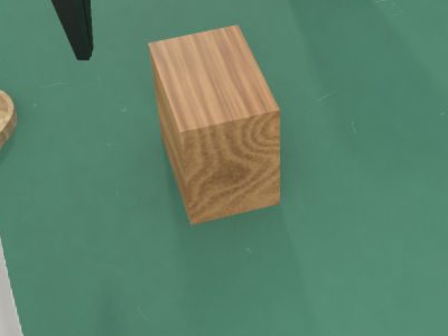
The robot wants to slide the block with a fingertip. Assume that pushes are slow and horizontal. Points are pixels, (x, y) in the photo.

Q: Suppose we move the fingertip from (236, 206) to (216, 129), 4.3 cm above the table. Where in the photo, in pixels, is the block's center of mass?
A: (214, 123)

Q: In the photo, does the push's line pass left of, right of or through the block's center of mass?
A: Through it

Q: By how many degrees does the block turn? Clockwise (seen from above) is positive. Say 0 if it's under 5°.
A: 0
